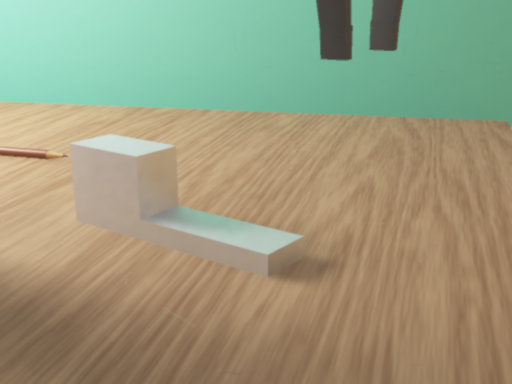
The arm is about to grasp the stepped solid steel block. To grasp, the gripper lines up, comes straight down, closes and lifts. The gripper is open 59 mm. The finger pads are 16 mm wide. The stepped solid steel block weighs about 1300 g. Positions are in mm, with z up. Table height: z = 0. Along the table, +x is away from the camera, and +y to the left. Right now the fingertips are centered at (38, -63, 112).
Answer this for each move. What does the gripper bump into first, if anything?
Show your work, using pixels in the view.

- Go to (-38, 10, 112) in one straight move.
Path of the gripper's tip: (361, 54) to (236, 70)
Height above the table: 112 mm to 112 mm
Nothing is in the way.
Answer: Nothing
